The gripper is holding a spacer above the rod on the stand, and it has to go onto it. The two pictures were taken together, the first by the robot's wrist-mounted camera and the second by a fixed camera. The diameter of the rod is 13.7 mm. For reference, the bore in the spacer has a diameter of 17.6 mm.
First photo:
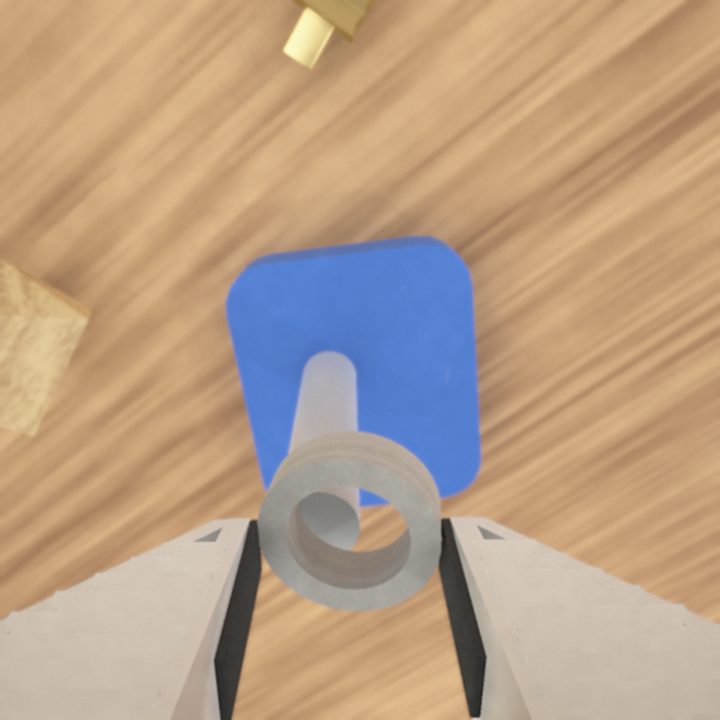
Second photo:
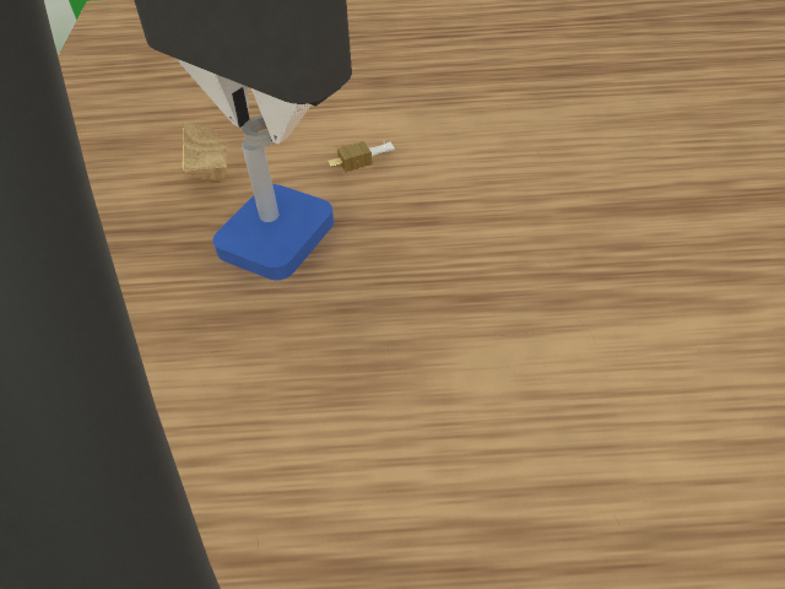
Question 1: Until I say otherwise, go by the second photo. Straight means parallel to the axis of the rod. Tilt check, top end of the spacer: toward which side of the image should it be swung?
Right
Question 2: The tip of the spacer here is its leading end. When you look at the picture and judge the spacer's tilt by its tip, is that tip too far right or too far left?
The tip is too far right.
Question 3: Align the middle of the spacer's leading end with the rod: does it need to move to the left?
yes
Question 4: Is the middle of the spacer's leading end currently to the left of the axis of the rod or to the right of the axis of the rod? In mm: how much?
right, 9.3 mm
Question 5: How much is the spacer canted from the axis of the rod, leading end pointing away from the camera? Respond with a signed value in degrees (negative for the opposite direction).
-6
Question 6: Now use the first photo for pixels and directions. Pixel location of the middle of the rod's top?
x=317, y=527
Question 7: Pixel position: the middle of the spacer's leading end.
x=354, y=504
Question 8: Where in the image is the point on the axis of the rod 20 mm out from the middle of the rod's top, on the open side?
x=310, y=626
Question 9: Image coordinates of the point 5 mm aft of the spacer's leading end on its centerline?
x=350, y=526
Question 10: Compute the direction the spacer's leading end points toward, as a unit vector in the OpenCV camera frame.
[0.12, -0.37, 0.92]
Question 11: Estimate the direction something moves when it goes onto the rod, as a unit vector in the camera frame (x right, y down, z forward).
[-0.02, -0.38, 0.93]
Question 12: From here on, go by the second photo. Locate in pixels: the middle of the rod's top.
x=252, y=143
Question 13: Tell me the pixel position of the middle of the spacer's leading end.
x=265, y=135
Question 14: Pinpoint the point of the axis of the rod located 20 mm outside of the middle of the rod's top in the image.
x=246, y=116
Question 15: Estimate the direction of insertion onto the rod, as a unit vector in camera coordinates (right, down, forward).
[0.03, 0.66, 0.75]
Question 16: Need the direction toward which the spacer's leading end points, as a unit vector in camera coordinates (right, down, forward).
[0.14, 0.71, 0.69]
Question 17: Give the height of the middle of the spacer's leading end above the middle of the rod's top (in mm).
3.9 mm
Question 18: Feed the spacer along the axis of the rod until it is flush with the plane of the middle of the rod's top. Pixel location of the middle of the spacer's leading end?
x=267, y=140
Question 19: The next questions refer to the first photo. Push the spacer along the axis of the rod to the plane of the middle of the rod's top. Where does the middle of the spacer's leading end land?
x=354, y=489
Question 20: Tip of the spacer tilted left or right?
Right
